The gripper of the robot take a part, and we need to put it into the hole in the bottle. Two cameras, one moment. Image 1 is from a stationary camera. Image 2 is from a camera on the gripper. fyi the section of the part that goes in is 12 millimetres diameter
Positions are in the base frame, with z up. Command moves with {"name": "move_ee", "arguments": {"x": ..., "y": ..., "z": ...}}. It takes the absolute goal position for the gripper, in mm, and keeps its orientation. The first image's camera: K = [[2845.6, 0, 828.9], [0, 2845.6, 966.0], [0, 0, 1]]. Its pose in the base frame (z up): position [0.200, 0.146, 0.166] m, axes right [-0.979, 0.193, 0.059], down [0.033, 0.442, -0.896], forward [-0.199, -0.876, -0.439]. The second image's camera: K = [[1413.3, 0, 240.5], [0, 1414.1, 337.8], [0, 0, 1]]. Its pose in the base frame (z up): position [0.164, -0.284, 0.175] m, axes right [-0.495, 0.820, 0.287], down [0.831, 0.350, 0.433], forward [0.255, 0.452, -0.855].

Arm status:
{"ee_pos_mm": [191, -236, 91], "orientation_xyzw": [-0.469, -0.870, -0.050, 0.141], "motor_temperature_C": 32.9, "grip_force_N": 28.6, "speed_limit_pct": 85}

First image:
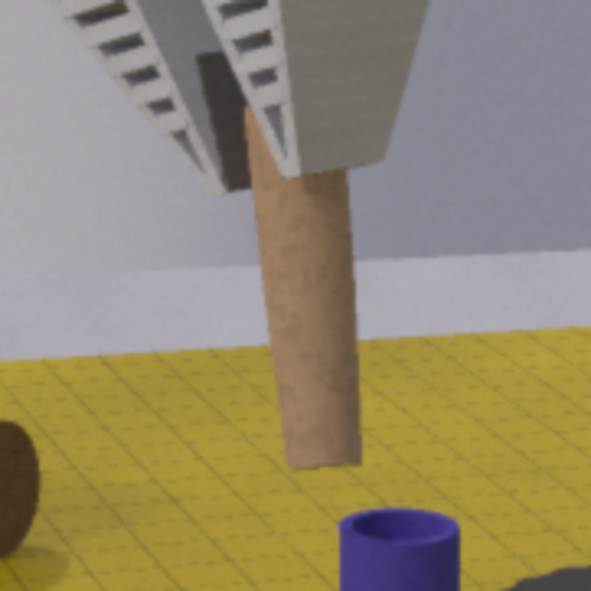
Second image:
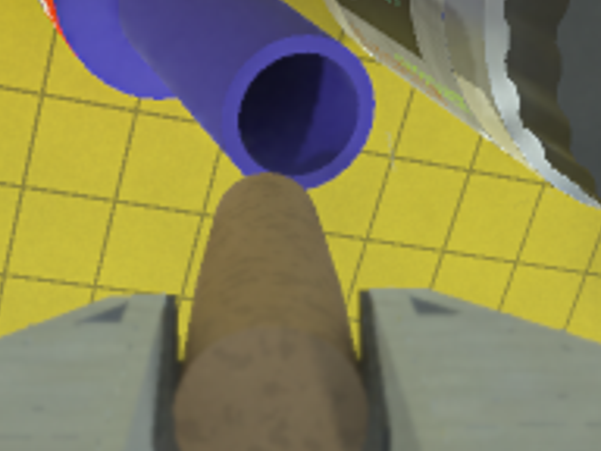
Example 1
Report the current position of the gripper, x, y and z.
[191, -236, 91]
